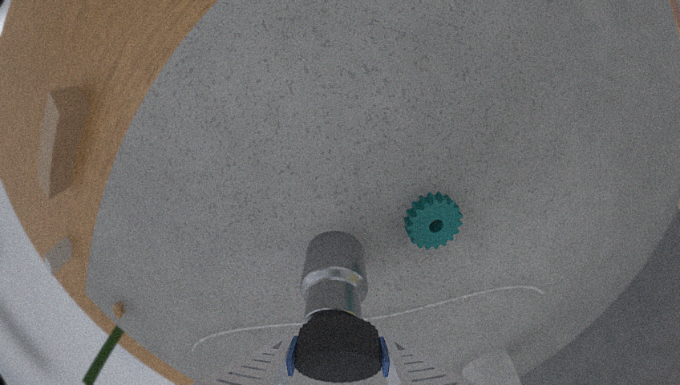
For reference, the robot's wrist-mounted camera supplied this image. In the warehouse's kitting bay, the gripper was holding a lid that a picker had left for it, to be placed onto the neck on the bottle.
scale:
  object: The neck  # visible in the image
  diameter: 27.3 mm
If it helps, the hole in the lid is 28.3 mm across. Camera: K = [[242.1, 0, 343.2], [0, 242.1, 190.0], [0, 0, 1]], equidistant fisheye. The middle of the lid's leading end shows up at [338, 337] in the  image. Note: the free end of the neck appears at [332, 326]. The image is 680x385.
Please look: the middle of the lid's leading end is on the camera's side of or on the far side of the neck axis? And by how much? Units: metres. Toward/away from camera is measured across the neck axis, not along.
camera's side, 0.0039 m

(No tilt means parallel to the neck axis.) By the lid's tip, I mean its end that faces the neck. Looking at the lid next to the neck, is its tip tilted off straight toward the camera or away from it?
Its tip is tilted off toward the camera.

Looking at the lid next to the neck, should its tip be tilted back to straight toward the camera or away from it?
Its tip should be tilted back away from the camera.

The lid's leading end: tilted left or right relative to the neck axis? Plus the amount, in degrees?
0°
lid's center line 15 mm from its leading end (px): [338, 367]
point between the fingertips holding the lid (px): [338, 344]
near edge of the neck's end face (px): [332, 309]
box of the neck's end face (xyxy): [304, 309, 361, 340]
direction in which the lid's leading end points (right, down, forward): [0.00, -0.42, 0.91]
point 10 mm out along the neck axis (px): [331, 344]
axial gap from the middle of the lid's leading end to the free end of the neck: 0.0084 m
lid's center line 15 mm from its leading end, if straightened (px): [338, 367]
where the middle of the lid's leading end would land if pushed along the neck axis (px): [338, 321]
